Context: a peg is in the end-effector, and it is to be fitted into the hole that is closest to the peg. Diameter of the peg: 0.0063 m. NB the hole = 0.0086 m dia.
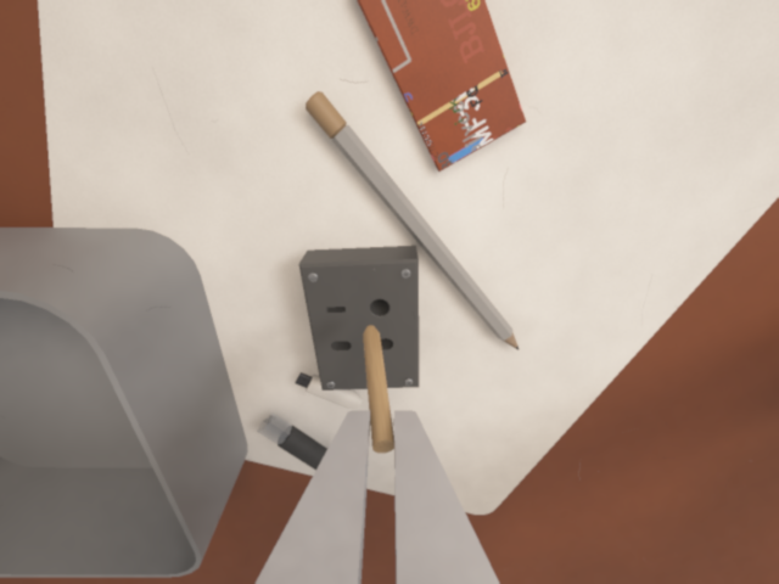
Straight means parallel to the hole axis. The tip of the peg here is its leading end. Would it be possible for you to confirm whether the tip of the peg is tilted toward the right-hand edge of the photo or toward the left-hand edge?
It is tilted toward the left-hand edge.
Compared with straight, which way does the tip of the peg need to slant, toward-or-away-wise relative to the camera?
Away from the camera
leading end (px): [370, 328]
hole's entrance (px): [379, 308]
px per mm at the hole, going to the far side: 2.0
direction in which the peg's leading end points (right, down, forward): [-0.12, -0.56, 0.82]
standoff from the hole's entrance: 17.6 mm
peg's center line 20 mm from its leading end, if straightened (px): [367, 361]
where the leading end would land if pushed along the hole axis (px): [372, 306]
